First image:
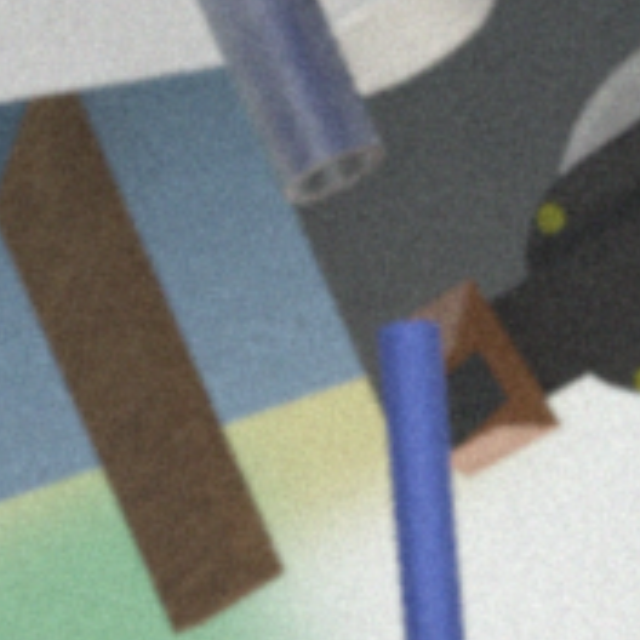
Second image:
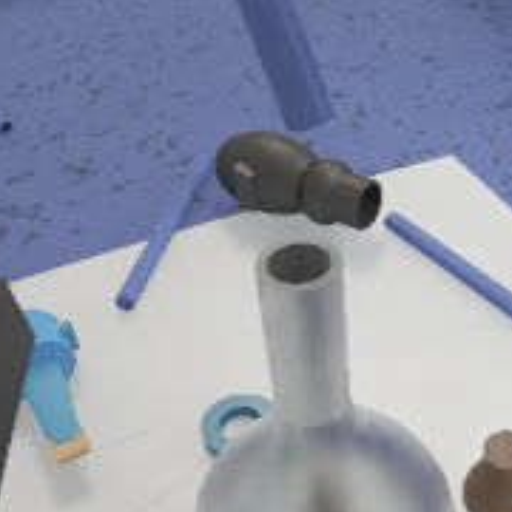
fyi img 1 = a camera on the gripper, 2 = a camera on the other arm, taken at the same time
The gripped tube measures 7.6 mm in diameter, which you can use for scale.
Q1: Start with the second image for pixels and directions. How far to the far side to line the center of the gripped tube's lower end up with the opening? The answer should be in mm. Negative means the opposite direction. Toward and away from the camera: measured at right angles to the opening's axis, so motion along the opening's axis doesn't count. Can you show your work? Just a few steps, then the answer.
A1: The second image: leading end at [311, 121], opening at [298, 262]
The first image: leading end at [408, 327], opening at [333, 174]
Let g be the gap along the axis, d the offset away from the second image's camera, and s the offset to the right in the second image
s ≈ 3.8 mm
In the second image it looks 20.2 mm out along the axis: 0.79 g + 0.61 d - 0.01 s = 20.2
In the first image it looks 19.9 mm out along the axis: 0.96 g - 0.24 d - 0.16 s = 19.9
Solving: g = 22.4 mm, d = 4.2 mm
Final answer: -4.2
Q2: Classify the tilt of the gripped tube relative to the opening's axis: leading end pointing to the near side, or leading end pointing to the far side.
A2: Near side
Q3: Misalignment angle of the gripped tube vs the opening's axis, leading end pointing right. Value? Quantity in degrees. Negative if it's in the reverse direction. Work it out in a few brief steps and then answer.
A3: Leading end at [311, 121]
10 mm back along its center line: [287, 58]
If it were straight, that would be at [306, 58]
The difference has a component of 18.3 px left
At about 7.18 px/mm, that's 18.3 / 7.18 = 2.5 mm
Its tail end leans asin(2.5 / 10) = 14° that way, so its leading end points right
Final answer: 14
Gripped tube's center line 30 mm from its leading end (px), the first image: [429, 572]
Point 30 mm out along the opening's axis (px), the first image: [428, 393]
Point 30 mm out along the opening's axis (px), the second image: [280, 88]
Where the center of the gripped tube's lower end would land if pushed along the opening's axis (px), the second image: [321, 245]
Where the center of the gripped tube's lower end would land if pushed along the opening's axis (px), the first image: [335, 158]
